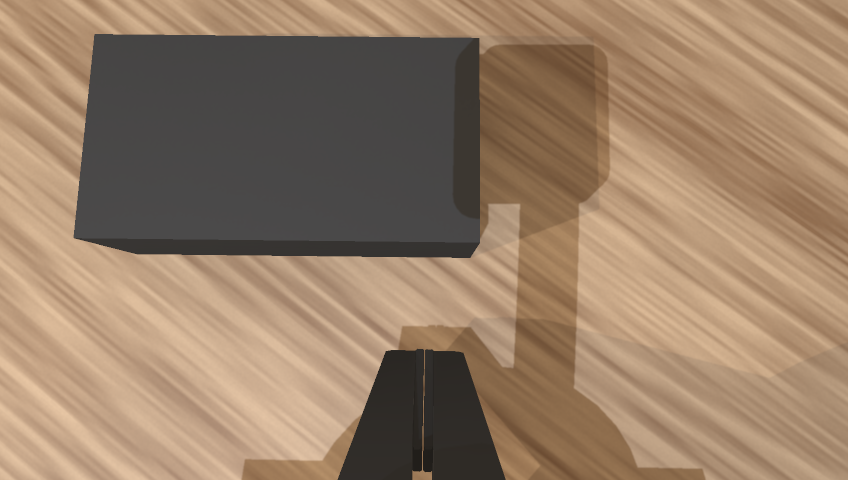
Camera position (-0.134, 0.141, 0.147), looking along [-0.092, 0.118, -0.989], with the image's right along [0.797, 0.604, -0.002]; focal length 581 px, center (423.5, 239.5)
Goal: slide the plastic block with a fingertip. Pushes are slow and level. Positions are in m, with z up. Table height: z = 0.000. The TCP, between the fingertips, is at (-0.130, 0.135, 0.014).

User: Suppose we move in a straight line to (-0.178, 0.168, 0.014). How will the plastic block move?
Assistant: It slides, and turns counterclockwise by about 25° (seen from above).

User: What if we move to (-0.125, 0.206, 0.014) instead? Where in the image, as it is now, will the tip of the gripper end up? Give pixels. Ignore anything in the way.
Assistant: (621, 132)
